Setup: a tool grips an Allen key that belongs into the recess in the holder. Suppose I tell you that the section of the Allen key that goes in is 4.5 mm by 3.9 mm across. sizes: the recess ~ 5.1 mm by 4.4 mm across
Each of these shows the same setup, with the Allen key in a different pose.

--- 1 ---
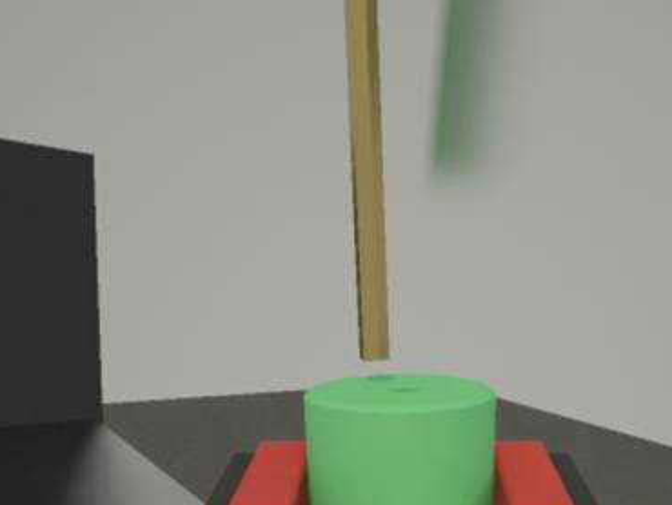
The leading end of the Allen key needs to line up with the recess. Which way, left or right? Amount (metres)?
0.004 m right
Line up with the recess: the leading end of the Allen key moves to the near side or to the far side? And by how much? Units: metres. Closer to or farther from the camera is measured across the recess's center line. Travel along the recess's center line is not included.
0.001 m to the near side
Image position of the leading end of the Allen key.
(374, 360)
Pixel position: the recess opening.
(403, 389)

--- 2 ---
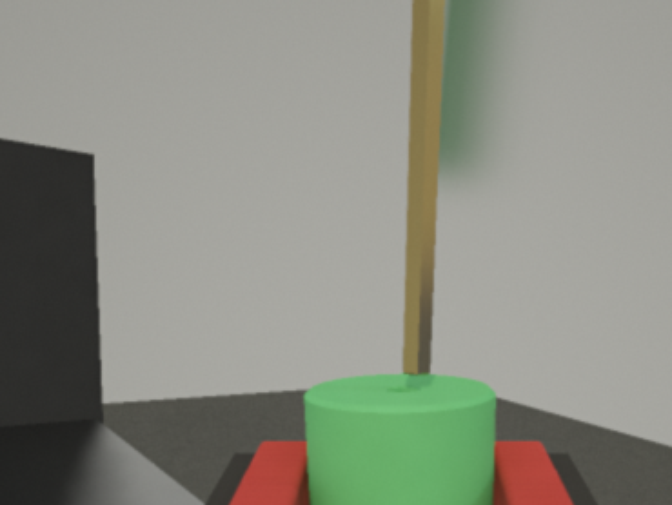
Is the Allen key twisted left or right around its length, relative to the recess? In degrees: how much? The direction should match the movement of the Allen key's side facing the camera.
2° left
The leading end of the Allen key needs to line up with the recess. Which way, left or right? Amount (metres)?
0.002 m left
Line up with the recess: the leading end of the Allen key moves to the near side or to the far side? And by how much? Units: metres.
0.001 m to the far side
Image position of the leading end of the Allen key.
(416, 373)
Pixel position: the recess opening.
(403, 389)
